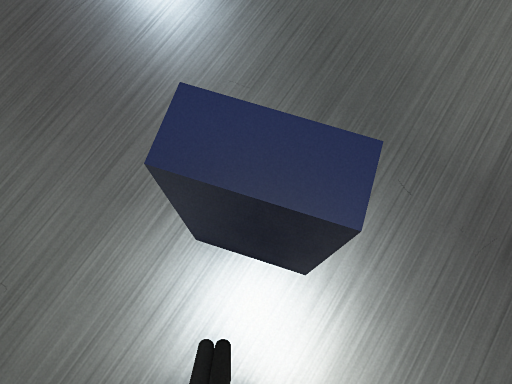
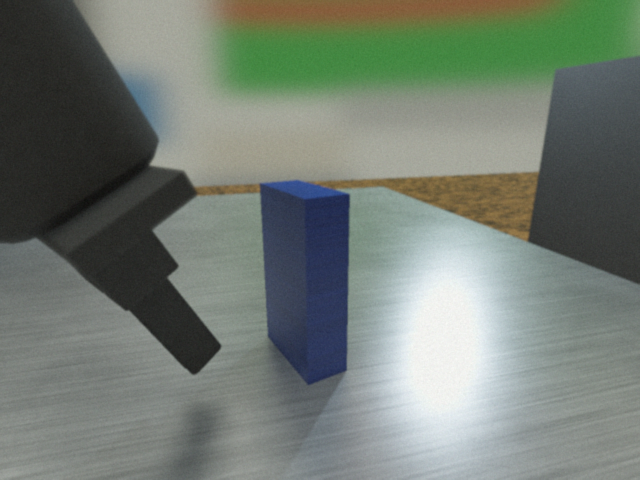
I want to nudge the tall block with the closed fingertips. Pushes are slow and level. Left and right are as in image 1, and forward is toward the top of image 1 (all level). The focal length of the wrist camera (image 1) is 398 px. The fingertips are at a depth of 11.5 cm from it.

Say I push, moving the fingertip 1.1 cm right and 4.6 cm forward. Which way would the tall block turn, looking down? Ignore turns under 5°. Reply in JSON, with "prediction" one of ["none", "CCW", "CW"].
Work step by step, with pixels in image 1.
The push goes from [214, 360] to [252, 206].
In image 1, it goes mostly up.
The center of mass is at [260, 205]. Projected to the push's height, it's at [258, 225].
The push's line passes left of the center of mass.
Pushing up, left of the center of mass, turns it clockwise.
Answer: {"prediction": "CW"}

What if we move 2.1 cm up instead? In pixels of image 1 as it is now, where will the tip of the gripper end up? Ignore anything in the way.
[207, 369]
